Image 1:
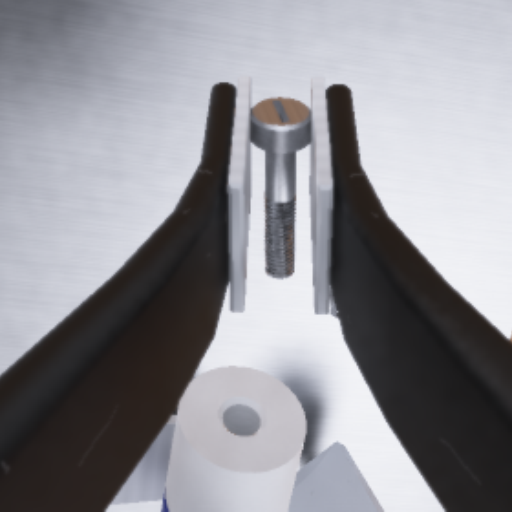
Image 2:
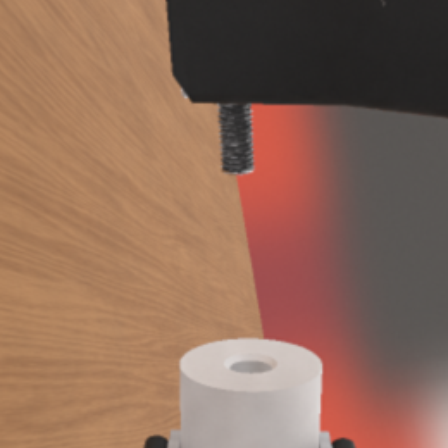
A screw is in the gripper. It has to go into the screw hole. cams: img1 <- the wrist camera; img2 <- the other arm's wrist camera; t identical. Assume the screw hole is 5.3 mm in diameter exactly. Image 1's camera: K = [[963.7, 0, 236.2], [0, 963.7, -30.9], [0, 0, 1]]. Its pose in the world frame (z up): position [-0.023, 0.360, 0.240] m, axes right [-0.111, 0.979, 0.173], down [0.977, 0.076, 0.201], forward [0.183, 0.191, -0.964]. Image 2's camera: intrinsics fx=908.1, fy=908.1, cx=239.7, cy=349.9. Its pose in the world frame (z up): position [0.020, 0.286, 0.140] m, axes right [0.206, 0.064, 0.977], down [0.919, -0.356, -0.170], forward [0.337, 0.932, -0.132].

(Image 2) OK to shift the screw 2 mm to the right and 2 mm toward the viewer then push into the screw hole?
No. Swing the screw's back end 3° to the right and 8° away from the viewer, pivoting on its tip. Then make that move, and push it straight in.
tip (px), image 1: [279, 270]
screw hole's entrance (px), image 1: [242, 416]
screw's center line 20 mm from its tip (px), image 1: [280, 135]
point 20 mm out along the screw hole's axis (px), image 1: [265, 301]
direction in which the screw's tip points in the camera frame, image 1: [0.01, 0.93, 0.37]
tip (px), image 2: [237, 170]
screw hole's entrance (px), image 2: [250, 363]
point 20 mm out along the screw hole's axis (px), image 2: [252, 202]
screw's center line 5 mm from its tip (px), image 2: [235, 127]
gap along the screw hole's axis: 23 mm
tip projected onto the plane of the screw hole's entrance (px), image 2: [236, 358]
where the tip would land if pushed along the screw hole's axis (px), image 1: [251, 404]
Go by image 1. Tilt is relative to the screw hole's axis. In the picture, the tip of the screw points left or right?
right
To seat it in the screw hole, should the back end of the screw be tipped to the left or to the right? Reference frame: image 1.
right
